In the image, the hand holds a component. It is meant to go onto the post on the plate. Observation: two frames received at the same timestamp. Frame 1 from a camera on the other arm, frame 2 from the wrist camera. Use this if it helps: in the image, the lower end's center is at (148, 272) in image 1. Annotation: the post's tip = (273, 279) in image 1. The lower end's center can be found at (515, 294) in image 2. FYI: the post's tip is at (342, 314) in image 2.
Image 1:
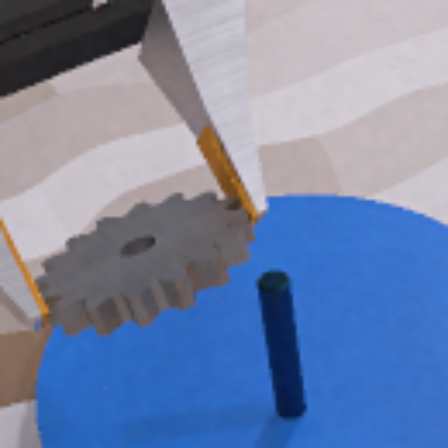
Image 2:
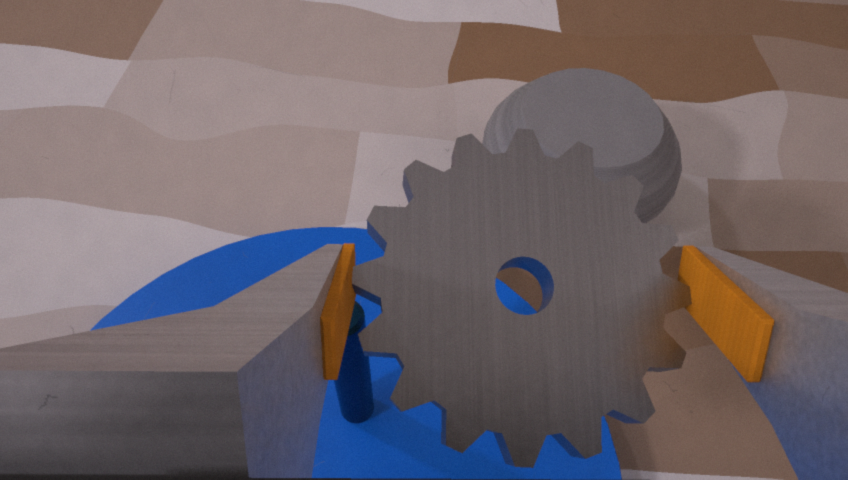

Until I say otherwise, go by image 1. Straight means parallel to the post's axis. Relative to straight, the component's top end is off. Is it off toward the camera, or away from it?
away
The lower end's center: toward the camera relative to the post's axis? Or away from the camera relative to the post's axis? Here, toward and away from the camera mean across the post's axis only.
toward
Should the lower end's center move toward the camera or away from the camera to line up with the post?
away
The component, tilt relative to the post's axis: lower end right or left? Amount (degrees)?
10° right
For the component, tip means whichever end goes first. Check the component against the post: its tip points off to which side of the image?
Right
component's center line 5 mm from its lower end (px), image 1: (140, 255)
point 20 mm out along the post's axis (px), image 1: (265, 219)
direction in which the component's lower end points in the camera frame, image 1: [0.23, 0.80, 0.55]
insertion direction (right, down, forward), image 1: [0.00, 0.67, 0.75]
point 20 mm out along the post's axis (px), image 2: (333, 258)
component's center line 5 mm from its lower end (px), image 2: (521, 288)
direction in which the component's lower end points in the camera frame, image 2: [-0.07, 0.28, 0.96]
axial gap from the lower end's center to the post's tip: 16.8 mm
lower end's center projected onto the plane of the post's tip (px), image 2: (502, 338)
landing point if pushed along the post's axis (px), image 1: (159, 322)
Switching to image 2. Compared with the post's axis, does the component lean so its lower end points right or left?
left
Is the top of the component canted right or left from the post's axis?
right
